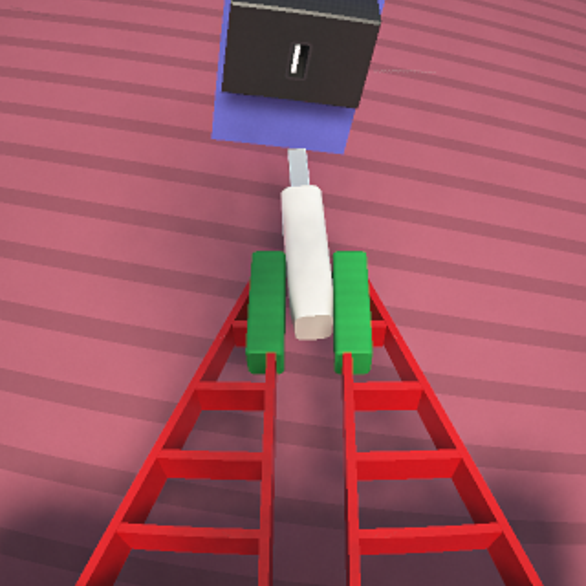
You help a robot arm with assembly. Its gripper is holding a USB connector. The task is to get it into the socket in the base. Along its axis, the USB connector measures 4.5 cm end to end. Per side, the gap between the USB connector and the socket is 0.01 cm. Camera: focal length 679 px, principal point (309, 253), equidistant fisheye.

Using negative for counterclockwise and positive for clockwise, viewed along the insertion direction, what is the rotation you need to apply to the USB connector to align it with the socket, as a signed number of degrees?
+9°

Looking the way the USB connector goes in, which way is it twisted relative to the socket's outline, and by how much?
Counterclockwise, 9°

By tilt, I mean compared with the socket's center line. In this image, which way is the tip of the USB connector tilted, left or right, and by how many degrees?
Left, 6 degrees

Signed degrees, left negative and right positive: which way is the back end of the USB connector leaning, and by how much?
+6°

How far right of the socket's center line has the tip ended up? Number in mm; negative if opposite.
0.0

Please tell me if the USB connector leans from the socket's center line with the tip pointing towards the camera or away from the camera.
towards
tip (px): (296, 162)
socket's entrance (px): (298, 61)
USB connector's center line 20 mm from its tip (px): (303, 231)
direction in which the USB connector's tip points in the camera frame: [-0.09, -0.87, 0.49]
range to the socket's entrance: 20.5 cm
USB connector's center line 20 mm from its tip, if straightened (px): (295, 222)
